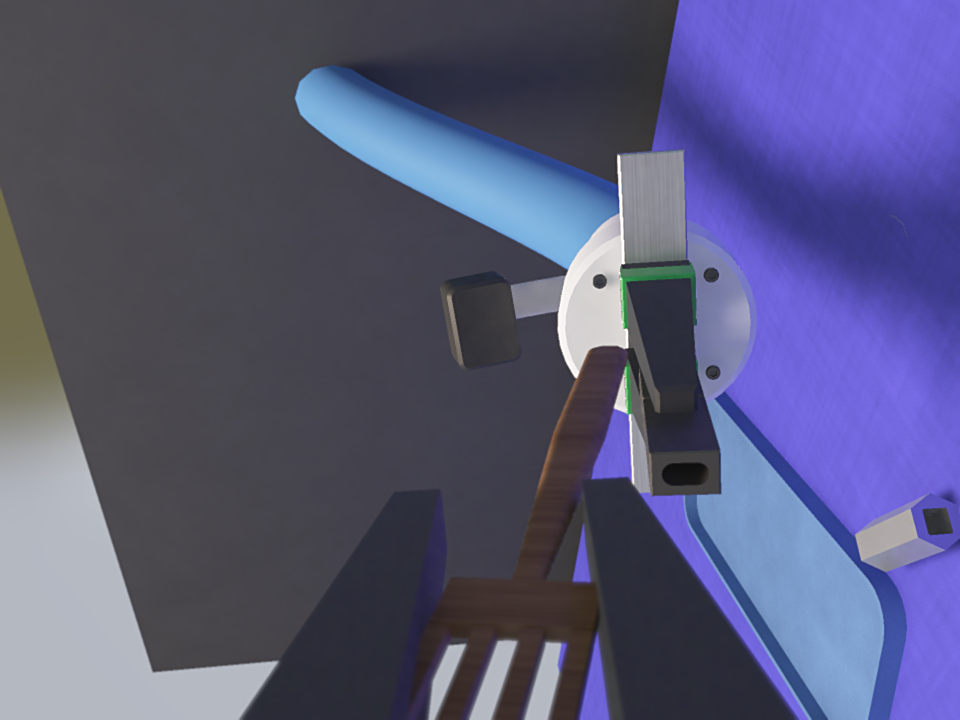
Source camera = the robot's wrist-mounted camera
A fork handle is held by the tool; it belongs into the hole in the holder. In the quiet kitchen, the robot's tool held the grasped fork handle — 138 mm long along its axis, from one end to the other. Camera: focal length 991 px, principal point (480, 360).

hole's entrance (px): (685, 474)
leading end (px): (609, 350)
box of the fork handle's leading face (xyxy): [597, 345, 621, 356]
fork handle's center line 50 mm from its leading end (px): (579, 435)
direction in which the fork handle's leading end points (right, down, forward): [0.22, -0.29, 0.93]
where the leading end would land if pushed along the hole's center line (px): (609, 350)
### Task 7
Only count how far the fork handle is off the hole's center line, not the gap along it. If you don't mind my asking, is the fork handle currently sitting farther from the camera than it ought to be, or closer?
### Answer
closer
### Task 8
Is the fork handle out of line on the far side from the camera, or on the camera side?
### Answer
On the camera side, 30 mm.
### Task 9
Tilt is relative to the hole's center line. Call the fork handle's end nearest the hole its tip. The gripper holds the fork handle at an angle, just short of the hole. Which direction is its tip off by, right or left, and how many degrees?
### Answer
Right, 6 degrees
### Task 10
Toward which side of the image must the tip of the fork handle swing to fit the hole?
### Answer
Left
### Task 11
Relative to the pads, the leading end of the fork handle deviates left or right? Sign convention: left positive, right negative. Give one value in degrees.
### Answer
-11
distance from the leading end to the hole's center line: 33 mm
